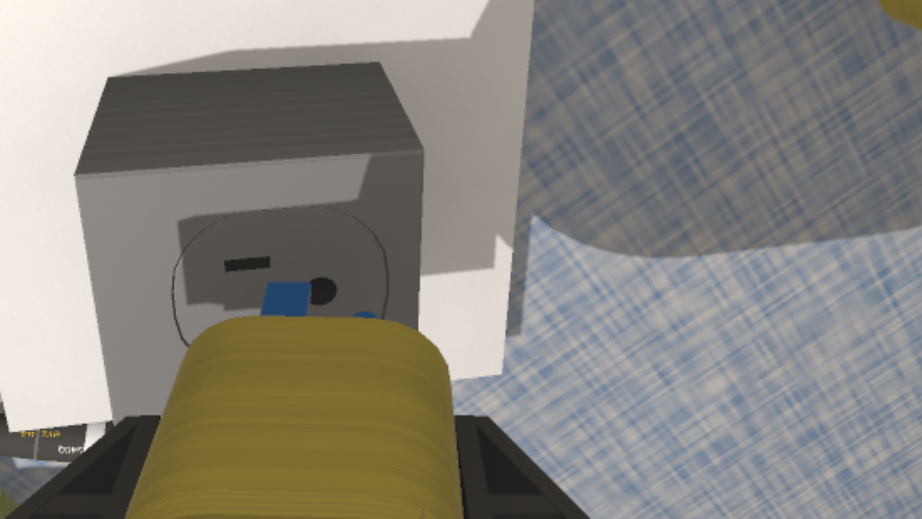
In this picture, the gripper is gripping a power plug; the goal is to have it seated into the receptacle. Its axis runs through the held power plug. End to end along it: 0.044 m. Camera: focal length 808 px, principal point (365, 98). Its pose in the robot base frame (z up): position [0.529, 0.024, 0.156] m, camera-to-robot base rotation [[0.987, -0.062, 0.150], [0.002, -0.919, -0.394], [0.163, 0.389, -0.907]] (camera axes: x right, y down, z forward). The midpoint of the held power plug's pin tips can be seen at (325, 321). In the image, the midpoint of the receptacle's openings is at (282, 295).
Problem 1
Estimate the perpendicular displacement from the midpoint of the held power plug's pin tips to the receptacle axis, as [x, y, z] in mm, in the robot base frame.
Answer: [-5.9, 0.1, 0.0]

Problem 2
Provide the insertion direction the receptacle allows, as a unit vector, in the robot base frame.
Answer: [0.00, 0.00, -1.00]

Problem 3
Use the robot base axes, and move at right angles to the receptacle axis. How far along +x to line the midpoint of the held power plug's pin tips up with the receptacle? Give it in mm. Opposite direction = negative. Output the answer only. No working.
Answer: -5.9

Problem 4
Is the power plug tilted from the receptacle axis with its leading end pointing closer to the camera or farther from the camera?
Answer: farther

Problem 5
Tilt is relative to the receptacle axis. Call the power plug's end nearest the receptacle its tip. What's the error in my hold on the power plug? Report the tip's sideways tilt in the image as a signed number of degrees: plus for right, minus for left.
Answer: 11°

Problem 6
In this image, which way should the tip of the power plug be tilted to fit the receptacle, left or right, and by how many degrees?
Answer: Left, 11 degrees

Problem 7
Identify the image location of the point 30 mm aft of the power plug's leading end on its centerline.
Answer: (305, 485)

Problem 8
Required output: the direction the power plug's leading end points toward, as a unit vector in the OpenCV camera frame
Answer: [0.03, -0.37, 0.93]

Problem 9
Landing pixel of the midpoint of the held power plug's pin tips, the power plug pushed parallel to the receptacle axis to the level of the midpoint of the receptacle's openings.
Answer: (320, 291)
